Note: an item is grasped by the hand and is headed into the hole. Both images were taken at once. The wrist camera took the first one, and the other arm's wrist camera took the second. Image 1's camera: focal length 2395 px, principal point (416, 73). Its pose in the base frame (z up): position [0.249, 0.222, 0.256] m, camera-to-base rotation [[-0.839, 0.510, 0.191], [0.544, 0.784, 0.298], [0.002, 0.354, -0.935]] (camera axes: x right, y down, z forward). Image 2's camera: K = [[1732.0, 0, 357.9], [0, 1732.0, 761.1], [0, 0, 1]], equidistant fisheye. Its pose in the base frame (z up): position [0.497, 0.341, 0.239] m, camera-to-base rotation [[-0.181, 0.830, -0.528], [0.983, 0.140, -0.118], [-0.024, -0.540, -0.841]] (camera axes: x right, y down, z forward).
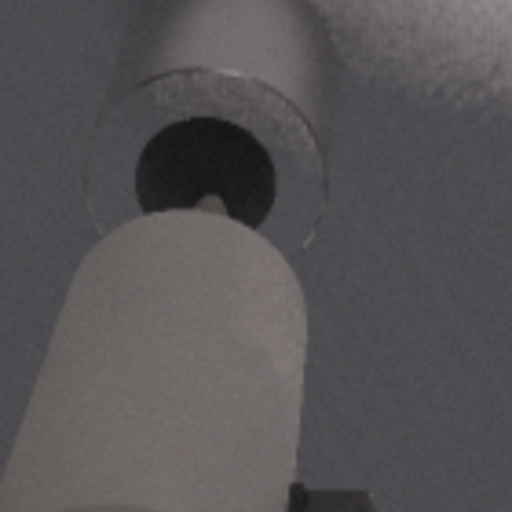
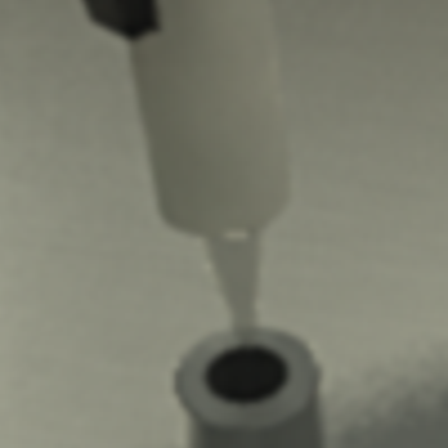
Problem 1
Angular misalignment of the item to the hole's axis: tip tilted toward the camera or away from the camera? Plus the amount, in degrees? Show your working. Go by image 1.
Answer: If it were straight, the item would be seen about 24° from end-on
It's seen about 20° from end-on
Its rear end leans 24 - 20 = 4° toward the camera, so its tip points away from the camera
Answer: 4 degrees away
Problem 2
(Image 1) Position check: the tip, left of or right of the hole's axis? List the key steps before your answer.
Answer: Tip at (211, 207), hole at (205, 182)
Gap along the axis ≈ 5.6 mm
Pushed straight in, it lands at (216, 182)
Its miss has a component of 10.1 px right
Scale that way ≈ 10.86 px/mm
Offset = 10.1 / 10.86 = 0.9 mm
Answer: right
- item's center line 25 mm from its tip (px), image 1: (188, 311)
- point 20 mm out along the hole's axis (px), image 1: (186, 276)
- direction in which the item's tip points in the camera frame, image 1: [-0.01, -0.28, 0.96]
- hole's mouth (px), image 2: (246, 374)
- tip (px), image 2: (248, 344)
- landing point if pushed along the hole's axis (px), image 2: (250, 370)
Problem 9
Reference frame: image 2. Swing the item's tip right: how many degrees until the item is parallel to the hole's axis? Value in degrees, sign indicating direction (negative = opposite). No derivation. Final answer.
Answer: -3
